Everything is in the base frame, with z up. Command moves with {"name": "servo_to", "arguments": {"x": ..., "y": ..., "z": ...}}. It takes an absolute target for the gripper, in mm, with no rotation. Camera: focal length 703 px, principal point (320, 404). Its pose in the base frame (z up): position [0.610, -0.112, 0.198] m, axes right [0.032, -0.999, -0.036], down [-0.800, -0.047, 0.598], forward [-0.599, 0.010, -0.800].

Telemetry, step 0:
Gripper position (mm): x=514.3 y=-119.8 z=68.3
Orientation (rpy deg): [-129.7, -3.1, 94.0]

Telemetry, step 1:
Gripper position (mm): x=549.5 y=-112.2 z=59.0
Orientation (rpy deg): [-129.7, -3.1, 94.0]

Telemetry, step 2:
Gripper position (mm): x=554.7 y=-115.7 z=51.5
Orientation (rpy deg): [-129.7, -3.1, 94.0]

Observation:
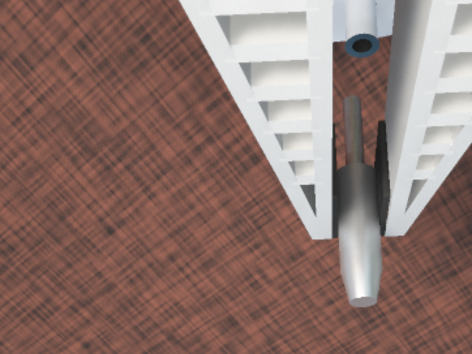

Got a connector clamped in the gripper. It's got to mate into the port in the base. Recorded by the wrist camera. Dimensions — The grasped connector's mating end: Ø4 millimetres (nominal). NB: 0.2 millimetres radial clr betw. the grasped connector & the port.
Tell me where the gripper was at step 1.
x=549.5 y=-112.2 z=59.0

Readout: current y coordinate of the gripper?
-115.7

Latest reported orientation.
[-129.7, -3.1, 94.0]

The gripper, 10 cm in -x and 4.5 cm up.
{"name": "servo_to", "arguments": {"x": 454.7, "y": -115.7, "z": 96.5}}
